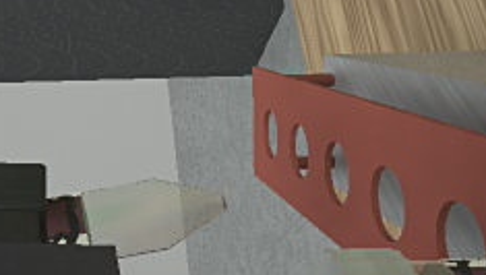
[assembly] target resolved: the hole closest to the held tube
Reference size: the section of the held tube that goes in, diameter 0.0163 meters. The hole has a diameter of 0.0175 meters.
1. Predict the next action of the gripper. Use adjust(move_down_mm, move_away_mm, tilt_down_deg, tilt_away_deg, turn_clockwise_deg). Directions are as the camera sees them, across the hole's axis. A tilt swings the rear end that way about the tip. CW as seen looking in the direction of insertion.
adjust(1.3, 5.4, -9, -5, 0)
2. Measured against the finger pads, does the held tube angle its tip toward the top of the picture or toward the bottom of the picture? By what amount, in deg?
13.5° up
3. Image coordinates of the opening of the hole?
(386, 203)
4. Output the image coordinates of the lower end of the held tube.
(224, 201)
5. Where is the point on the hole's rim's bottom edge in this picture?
(391, 242)
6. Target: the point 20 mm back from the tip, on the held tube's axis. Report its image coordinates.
(137, 217)
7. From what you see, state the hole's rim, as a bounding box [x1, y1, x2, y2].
[370, 165, 404, 242]
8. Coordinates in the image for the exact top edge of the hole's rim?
(382, 165)
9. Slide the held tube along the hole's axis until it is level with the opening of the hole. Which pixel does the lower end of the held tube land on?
(396, 197)
